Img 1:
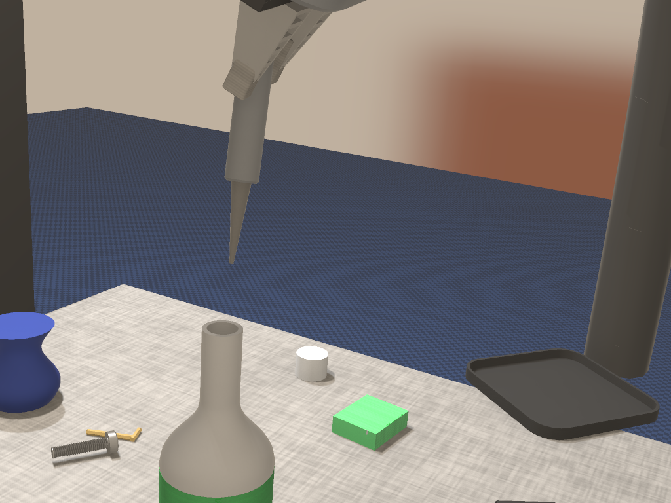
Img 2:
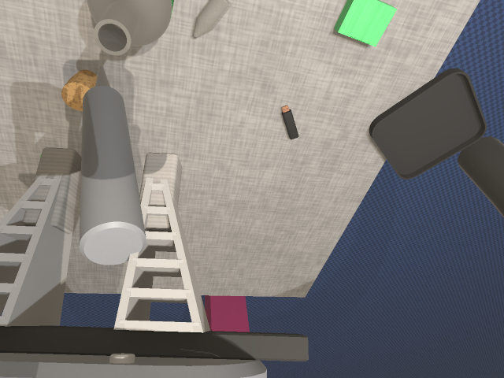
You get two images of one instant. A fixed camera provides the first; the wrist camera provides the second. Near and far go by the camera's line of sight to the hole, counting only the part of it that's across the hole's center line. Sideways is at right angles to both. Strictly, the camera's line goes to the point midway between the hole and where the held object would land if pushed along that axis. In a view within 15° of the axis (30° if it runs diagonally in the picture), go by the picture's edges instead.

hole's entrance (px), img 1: [222, 328]
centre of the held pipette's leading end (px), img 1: [231, 263]
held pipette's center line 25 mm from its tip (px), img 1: [238, 209]
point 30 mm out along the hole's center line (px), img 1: [224, 268]
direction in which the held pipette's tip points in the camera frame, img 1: [-0.13, 0.99, 0.10]
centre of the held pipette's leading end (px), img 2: [101, 67]
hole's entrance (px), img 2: [112, 37]
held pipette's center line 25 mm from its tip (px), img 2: [103, 89]
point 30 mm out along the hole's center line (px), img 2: [101, 58]
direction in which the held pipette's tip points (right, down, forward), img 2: [-0.33, -0.63, 0.70]
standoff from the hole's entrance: 0.0329 m
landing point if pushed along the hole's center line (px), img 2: [113, 44]
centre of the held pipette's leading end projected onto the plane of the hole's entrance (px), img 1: [228, 329]
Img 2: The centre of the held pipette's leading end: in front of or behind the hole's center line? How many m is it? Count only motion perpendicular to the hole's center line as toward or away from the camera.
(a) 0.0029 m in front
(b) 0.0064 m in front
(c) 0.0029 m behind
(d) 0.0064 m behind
c
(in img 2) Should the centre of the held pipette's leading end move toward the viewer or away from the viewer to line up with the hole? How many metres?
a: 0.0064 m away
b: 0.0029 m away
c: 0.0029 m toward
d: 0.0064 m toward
c
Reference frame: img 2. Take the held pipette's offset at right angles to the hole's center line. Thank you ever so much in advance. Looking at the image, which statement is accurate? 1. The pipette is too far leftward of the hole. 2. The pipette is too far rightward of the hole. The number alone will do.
2
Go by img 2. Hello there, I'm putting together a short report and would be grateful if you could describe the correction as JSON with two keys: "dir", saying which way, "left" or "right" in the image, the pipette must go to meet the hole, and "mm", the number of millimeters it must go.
{"dir": "left", "mm": 1.7}
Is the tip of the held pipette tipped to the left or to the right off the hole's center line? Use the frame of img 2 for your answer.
left
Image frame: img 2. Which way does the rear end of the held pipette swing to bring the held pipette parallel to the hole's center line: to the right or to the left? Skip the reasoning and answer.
left
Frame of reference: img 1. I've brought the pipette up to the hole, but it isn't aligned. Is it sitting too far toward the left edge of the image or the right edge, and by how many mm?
The right edge, 2.9 mm
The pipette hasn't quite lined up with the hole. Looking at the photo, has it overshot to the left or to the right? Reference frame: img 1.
It has overshot to the right.
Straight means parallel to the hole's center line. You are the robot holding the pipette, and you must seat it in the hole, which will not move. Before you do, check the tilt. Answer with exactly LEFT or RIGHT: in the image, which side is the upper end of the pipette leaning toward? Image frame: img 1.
RIGHT
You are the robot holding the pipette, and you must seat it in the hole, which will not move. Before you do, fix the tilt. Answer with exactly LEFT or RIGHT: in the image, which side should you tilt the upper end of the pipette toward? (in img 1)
LEFT
